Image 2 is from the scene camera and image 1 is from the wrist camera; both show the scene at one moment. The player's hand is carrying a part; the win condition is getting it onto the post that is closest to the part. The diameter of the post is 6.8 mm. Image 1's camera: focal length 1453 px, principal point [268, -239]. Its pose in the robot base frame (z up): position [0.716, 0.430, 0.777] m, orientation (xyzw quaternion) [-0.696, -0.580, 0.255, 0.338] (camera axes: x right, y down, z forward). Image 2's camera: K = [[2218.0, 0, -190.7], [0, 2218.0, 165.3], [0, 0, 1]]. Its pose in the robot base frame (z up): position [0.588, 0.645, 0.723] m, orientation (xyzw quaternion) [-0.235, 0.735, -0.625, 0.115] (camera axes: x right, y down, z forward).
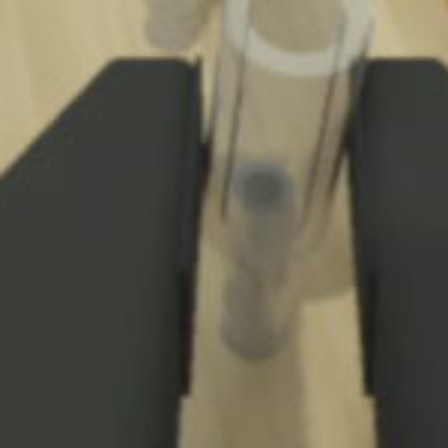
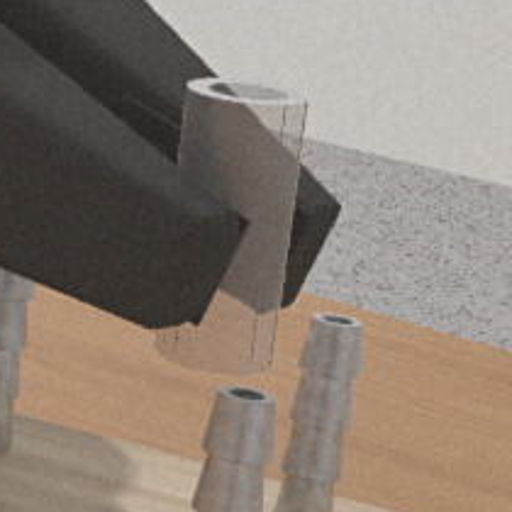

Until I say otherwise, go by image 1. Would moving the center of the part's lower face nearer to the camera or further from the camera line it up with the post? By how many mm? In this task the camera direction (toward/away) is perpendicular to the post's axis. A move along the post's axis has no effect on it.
4.2 mm further
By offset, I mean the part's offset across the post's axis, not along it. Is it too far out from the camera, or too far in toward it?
Too far in toward the camera, 4.2 mm.
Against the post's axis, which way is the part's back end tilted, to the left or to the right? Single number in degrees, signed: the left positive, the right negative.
-3.7
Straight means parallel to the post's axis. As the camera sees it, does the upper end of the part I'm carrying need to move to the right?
No
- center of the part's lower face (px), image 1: [263, 213]
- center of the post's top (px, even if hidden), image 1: [262, 187]
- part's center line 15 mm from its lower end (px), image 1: [282, 103]
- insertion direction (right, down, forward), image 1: [-0.04, 0.77, 0.64]
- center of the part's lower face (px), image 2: [212, 355]
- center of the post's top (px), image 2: [246, 394]
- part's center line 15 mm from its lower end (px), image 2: [233, 202]
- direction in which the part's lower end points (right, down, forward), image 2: [-0.08, 0.97, 0.24]
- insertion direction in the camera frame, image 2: [-0.12, 0.97, 0.19]
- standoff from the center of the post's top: 2.6 mm
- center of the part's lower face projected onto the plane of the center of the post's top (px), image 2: [208, 381]
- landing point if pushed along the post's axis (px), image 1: [262, 230]
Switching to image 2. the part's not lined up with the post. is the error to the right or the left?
to the left
